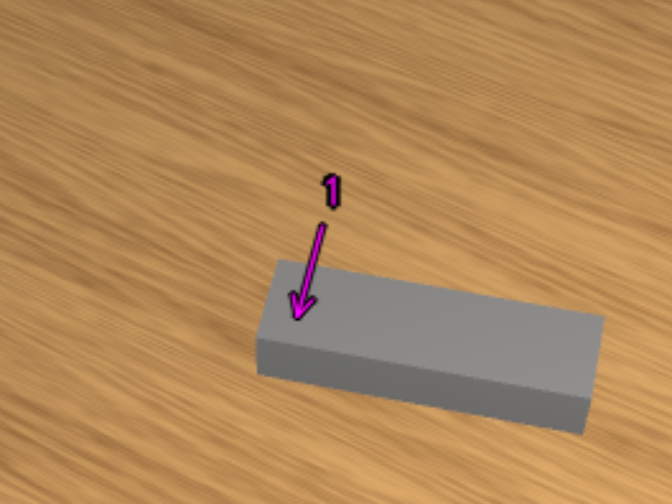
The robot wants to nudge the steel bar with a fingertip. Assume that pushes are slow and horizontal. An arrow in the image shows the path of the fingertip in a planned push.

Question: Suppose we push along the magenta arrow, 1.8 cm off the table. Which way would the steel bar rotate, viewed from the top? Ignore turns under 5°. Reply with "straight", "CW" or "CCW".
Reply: CCW
